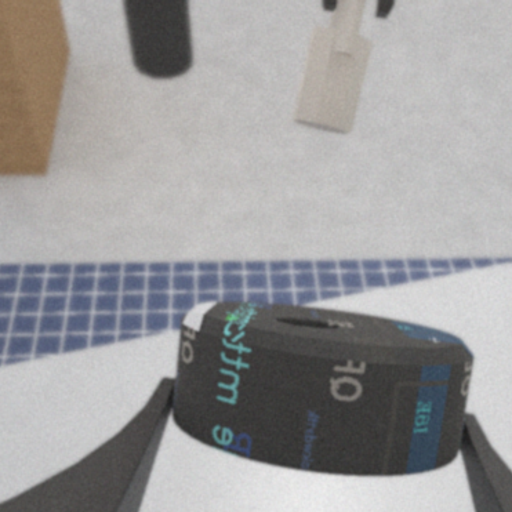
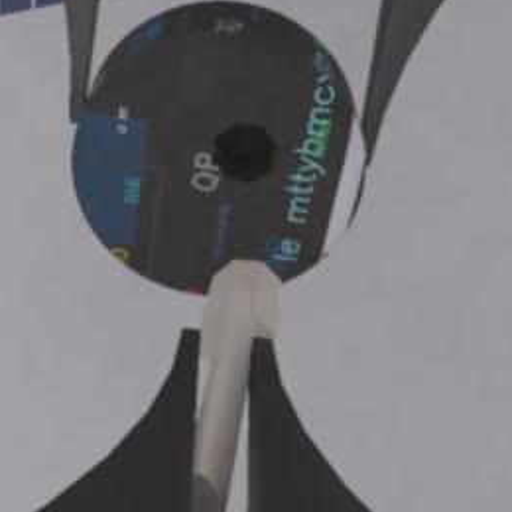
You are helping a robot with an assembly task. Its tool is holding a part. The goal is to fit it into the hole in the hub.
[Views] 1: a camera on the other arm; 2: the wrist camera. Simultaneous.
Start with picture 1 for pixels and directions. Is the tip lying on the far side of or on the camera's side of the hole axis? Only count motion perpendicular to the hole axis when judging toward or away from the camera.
far side
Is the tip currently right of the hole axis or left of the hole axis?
left
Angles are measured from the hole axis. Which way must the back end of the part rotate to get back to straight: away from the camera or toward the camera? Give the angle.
Away from the camera, 2.6°
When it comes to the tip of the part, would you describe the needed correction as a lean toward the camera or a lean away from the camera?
Toward
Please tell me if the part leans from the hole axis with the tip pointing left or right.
left
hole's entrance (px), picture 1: (307, 322)
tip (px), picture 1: (321, 127)
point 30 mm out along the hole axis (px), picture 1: (334, 107)
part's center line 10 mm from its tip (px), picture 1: (337, 55)
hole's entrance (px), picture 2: (245, 153)
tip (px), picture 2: (247, 289)
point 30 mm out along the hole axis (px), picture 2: (243, 262)
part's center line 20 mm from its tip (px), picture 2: (228, 382)
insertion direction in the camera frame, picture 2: [0.04, -0.52, 0.85]
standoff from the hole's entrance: 28.0 mm
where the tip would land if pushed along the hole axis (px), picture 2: (248, 185)
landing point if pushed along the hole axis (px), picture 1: (297, 317)
